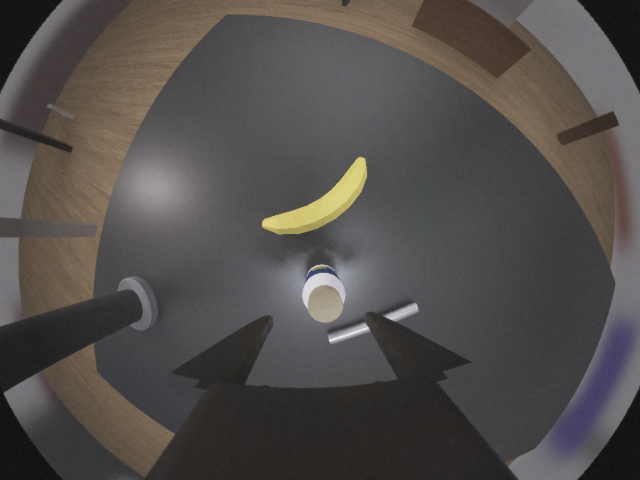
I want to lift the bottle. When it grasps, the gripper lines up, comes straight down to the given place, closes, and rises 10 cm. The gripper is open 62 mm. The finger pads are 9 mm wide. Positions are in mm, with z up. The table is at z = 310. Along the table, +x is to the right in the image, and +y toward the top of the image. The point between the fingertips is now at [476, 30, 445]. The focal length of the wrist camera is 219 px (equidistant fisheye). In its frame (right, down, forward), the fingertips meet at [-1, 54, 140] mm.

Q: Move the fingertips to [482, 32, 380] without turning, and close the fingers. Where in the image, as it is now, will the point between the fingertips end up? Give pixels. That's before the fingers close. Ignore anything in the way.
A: [323, 293]

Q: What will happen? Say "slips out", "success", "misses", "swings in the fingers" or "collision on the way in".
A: success
